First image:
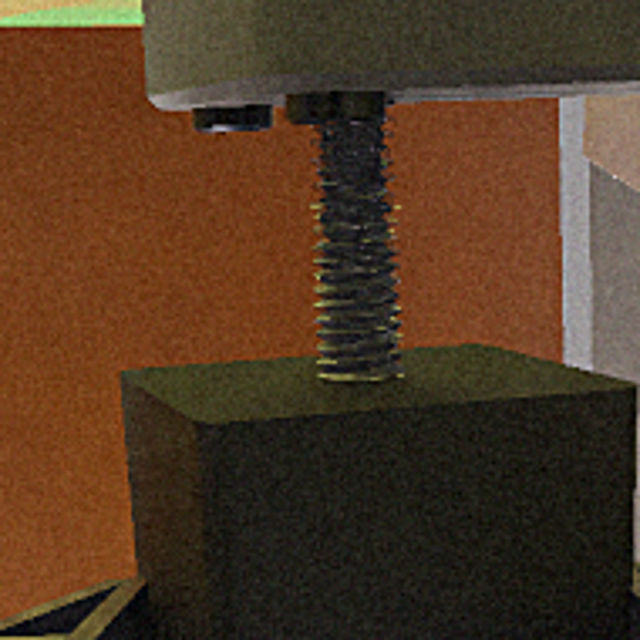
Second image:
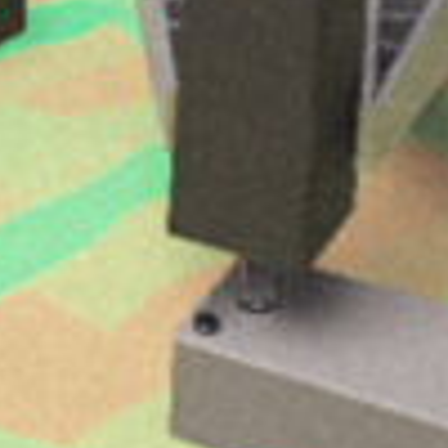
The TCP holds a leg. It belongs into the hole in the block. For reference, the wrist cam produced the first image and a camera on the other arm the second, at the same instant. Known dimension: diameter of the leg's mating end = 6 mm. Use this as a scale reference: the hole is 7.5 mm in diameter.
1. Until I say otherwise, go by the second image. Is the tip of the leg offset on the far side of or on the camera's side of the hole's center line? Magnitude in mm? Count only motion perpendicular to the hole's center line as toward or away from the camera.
far side, 0.5 mm

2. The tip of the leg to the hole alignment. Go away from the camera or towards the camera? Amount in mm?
towards, 0.5 mm

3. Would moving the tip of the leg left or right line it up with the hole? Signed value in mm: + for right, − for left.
0.0

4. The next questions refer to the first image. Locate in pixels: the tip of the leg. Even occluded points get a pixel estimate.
(350, 100)

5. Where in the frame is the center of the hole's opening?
(350, 98)

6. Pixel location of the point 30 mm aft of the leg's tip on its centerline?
(367, 550)

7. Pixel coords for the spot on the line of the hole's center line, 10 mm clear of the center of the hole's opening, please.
(356, 252)

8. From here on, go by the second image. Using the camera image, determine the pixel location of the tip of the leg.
(257, 301)

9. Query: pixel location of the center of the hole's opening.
(256, 303)

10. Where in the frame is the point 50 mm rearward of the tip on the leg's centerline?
(273, 64)

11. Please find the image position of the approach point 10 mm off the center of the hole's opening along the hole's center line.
(259, 258)

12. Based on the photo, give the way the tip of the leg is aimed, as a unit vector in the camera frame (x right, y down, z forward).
[-0.04, 0.92, 0.38]

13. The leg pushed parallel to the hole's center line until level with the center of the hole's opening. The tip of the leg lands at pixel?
(257, 301)

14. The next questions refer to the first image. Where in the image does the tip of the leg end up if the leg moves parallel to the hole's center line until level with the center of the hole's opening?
(350, 98)

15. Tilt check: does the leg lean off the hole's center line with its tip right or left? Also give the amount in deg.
0°

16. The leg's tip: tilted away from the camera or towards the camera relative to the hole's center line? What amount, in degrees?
0°
